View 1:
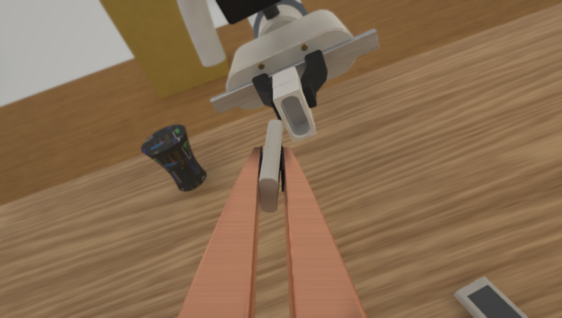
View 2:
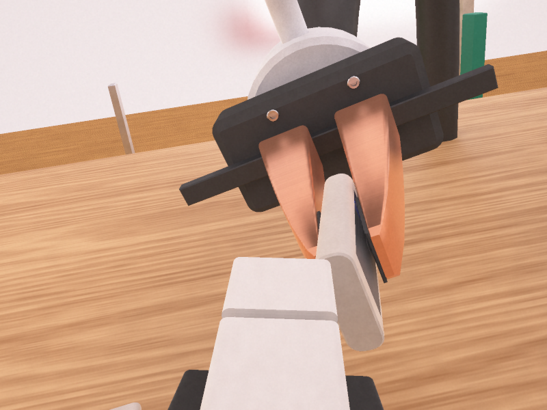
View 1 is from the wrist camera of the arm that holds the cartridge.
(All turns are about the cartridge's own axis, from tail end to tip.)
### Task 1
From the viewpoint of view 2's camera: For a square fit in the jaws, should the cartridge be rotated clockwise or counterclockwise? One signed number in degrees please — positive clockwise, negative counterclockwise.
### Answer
0
